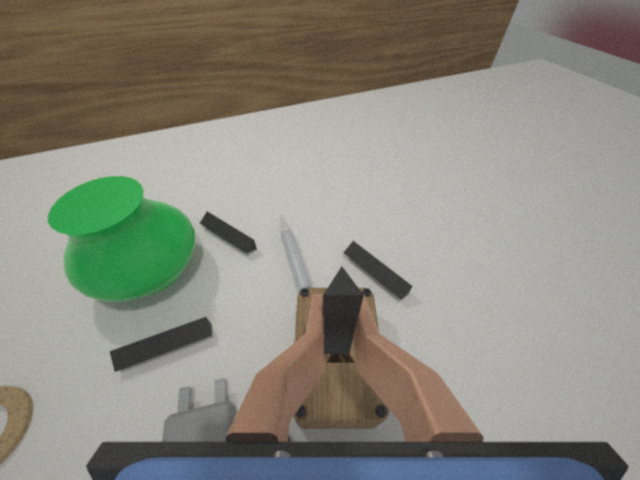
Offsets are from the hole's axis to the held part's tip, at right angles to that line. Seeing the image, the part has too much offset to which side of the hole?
The left

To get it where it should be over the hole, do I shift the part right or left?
right

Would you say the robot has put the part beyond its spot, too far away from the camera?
No

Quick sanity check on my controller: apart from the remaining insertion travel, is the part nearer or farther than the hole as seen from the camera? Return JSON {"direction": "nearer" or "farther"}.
{"direction": "nearer"}

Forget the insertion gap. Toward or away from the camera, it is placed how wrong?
Too much toward the camera
